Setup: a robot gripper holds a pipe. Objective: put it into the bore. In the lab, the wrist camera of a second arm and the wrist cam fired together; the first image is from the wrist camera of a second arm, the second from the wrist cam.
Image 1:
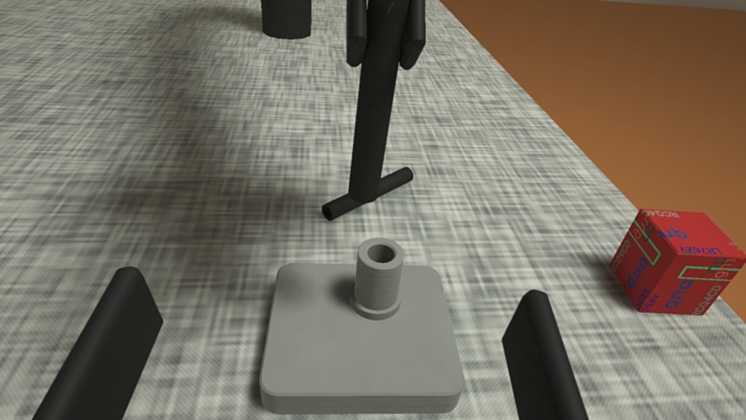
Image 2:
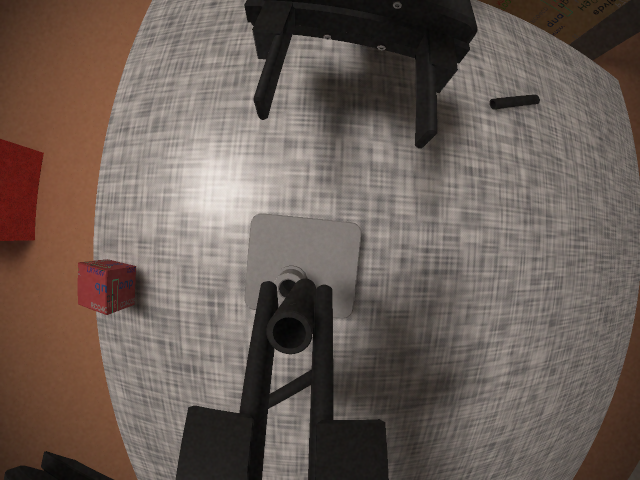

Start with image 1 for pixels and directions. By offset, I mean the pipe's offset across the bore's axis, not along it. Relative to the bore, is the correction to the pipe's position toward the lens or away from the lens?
Away from the lens
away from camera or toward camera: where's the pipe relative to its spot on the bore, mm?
toward camera, 9.0 mm
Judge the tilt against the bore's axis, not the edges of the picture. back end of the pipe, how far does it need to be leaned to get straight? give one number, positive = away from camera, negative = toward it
+2°
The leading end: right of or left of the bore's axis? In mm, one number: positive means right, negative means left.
-9.9
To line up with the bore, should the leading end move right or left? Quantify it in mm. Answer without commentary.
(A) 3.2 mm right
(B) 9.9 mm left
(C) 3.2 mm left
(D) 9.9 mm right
D
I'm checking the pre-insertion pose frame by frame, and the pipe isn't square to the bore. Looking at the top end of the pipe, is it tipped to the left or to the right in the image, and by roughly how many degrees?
To the right, about 2°
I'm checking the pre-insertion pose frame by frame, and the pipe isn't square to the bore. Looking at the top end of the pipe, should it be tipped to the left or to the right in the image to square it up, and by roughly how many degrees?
To the left, about 2°
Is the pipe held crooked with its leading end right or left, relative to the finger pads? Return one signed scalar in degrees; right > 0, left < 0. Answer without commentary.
-2
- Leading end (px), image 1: (363, 193)
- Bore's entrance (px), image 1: (381, 252)
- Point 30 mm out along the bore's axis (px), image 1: (387, 197)
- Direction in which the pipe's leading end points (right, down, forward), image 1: [-0.12, 0.77, 0.62]
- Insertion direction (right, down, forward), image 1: [-0.08, 0.80, 0.60]
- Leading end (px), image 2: (305, 289)
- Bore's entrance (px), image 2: (288, 289)
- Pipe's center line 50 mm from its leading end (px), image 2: (297, 309)
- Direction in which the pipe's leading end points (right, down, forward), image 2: [0.00, 0.03, 1.00]
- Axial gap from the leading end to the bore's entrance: 36.9 mm
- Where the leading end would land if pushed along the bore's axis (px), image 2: (306, 279)
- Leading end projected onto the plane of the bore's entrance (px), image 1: (357, 263)
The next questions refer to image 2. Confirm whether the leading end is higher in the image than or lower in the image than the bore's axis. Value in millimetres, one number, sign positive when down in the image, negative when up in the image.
-6.6
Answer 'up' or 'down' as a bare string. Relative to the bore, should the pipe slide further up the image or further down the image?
down
